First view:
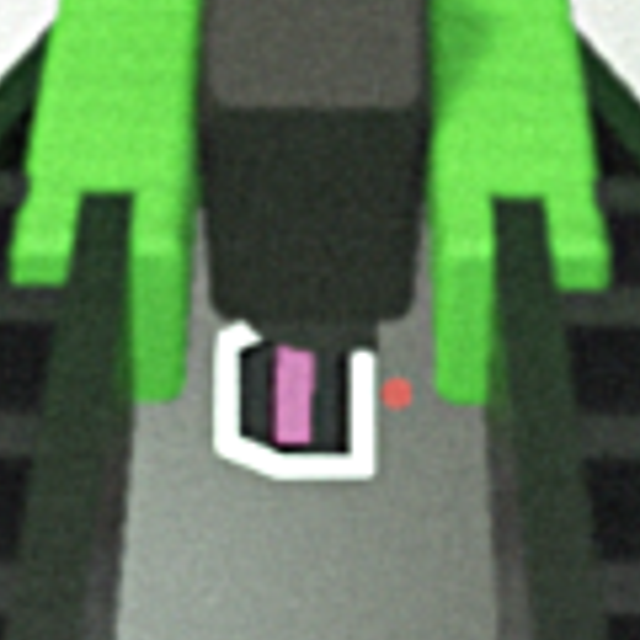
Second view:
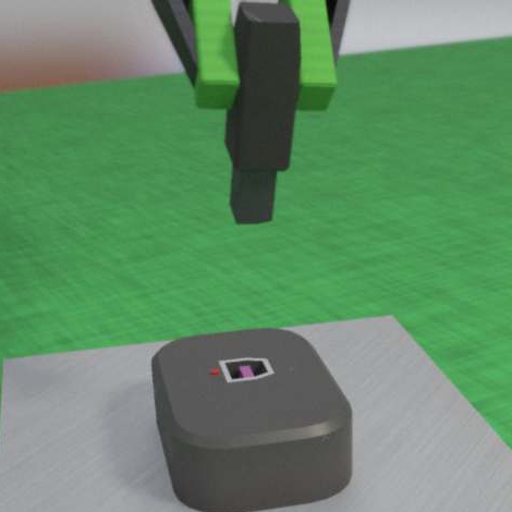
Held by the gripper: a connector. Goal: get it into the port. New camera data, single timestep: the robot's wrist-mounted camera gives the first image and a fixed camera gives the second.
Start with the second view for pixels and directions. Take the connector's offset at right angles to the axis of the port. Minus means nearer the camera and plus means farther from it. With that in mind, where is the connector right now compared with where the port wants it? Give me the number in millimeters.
-2.7 mm

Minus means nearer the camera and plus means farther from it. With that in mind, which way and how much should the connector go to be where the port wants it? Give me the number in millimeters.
+2.7 mm

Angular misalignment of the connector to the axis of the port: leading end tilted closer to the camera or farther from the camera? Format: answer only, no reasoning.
Farther

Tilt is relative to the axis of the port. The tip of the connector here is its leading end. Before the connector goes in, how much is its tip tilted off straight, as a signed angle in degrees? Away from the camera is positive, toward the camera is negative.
+11°

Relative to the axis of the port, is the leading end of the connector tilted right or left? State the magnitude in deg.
7 degrees left

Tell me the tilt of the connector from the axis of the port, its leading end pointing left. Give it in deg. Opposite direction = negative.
7

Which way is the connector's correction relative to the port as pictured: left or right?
Left
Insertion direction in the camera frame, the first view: [-0.14, 0.24, 0.96]
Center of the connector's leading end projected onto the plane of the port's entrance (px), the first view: (269, 347)
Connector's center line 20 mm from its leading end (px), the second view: (259, 116)
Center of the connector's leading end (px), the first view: (312, 286)
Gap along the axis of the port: 34.2 mm
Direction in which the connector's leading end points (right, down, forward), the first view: [-0.06, 0.44, 0.90]
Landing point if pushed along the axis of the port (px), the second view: (257, 373)
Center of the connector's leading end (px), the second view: (251, 215)
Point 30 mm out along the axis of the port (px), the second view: (240, 232)
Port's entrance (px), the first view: (295, 392)
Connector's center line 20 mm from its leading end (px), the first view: (314, 152)
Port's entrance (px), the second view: (246, 368)

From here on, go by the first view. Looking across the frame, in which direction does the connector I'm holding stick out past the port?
To the left.

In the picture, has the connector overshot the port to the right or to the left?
It has overshot to the left.
